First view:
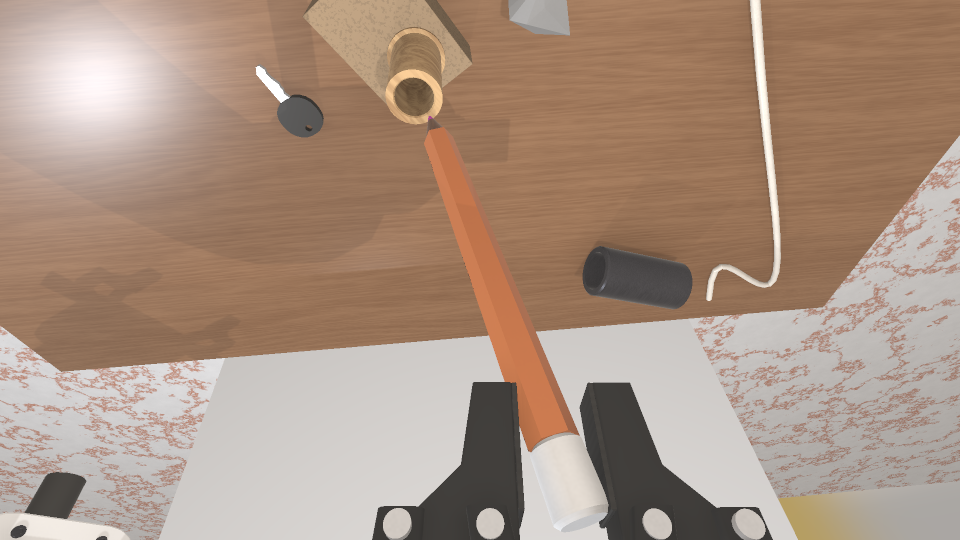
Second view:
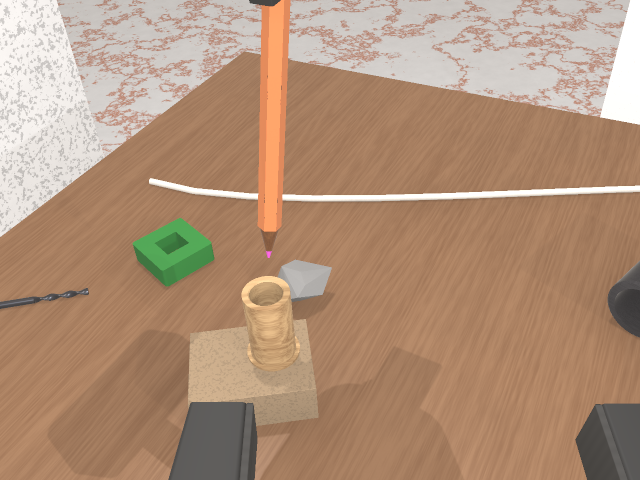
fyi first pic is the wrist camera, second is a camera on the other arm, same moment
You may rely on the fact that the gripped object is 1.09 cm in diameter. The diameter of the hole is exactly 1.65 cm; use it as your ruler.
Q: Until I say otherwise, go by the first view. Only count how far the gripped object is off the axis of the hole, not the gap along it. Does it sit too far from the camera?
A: No.
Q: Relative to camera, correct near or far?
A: Far
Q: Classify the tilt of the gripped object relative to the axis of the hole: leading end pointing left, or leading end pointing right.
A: left
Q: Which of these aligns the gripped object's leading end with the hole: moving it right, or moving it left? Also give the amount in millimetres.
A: left, 6 mm
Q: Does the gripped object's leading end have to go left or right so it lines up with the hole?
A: left
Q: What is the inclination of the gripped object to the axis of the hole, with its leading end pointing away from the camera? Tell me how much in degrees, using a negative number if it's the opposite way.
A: 0
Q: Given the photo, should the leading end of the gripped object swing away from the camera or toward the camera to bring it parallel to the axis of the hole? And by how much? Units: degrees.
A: 0°
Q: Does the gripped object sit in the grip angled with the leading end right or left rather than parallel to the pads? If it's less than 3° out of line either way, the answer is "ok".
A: left
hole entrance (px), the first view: [414, 98]
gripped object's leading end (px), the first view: [429, 117]
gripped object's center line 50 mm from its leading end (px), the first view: [459, 194]
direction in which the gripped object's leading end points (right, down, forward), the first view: [-0.26, -0.71, 0.65]
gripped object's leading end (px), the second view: [268, 257]
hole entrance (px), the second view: [265, 292]
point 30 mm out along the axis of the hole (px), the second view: [259, 245]
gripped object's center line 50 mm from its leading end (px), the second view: [271, 160]
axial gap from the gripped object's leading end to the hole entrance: 18 mm
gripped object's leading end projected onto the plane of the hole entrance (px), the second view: [272, 284]
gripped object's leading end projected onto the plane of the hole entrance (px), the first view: [429, 96]
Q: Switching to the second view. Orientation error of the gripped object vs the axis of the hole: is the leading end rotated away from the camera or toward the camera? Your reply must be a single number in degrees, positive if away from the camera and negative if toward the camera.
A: -8
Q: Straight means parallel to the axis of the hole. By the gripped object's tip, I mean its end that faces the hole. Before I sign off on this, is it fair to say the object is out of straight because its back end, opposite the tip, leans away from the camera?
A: Yes
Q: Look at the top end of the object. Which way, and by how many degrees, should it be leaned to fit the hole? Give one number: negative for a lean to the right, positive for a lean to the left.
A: +8°
